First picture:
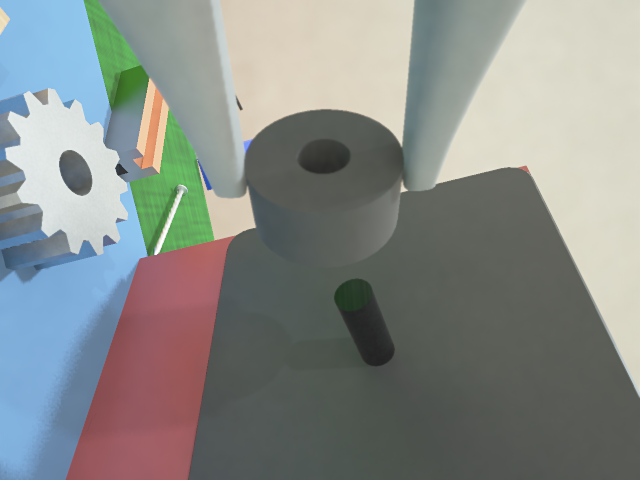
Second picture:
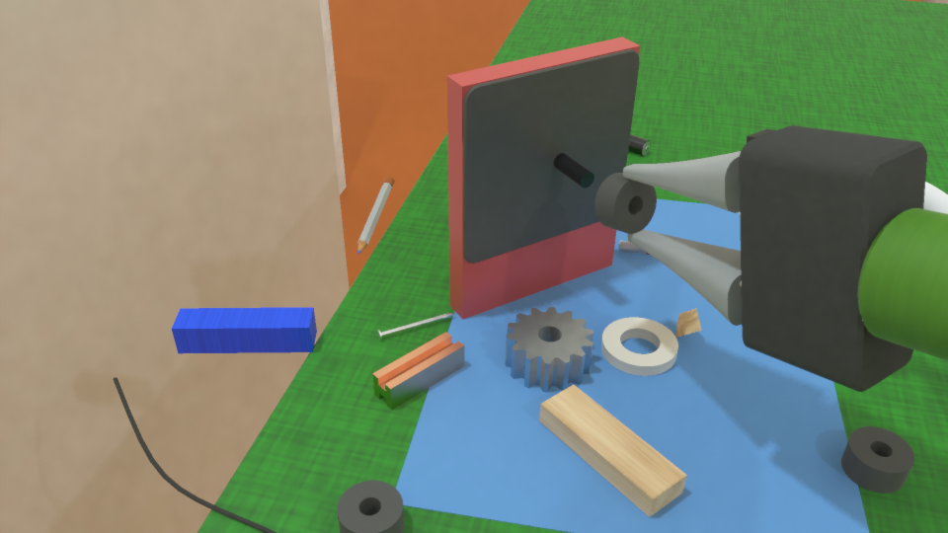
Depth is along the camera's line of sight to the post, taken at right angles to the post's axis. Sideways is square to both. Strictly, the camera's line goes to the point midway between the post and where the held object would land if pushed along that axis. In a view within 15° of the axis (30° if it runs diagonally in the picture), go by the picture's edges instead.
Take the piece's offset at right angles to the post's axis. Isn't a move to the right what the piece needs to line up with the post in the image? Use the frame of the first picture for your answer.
No
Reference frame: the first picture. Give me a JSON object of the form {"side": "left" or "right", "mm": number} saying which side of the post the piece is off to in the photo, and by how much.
{"side": "right", "mm": 1.7}
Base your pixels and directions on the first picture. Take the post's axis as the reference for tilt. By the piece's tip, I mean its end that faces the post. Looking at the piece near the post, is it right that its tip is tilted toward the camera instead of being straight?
No
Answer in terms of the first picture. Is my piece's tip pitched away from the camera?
Yes.
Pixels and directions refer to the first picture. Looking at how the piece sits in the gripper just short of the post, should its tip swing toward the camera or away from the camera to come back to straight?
Its tip should swing 8° toward the camera.
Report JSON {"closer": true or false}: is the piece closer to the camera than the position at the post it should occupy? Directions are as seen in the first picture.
{"closer": false}
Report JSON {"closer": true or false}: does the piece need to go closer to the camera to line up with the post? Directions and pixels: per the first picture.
{"closer": true}
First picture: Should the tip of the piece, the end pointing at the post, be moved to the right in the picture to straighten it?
Yes
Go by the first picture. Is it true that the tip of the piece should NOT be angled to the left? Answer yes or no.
yes
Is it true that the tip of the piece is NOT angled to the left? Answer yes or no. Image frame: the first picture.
no
